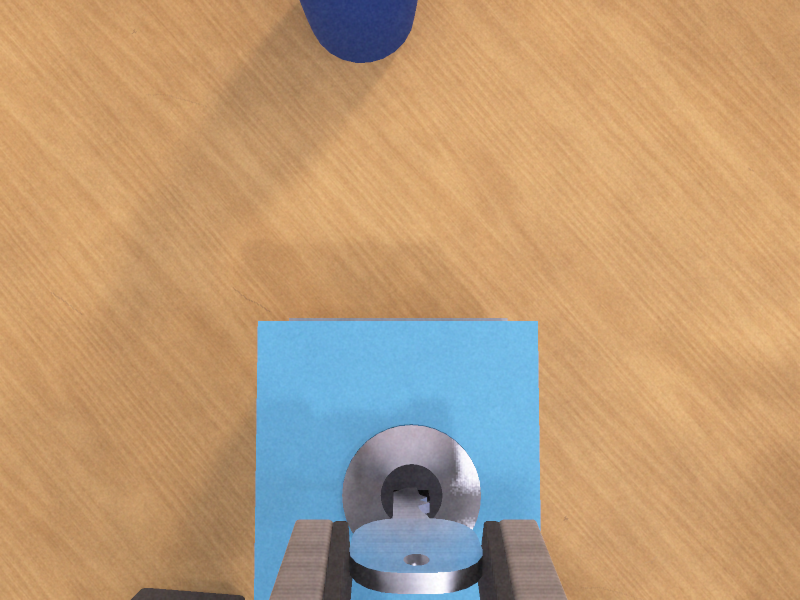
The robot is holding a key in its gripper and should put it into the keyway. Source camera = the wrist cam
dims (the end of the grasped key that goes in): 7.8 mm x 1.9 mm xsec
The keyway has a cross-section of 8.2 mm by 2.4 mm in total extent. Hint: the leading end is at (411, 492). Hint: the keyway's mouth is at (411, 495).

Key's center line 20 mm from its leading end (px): (413, 526)
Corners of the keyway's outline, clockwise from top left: (393, 489), (430, 489), (430, 500), (393, 500)
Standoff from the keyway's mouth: 0 mm
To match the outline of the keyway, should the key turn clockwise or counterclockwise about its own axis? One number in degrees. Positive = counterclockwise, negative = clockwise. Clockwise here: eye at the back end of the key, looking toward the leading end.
0
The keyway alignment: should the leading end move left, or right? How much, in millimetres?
0 mm
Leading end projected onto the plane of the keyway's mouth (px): (411, 491)
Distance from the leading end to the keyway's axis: 1 mm
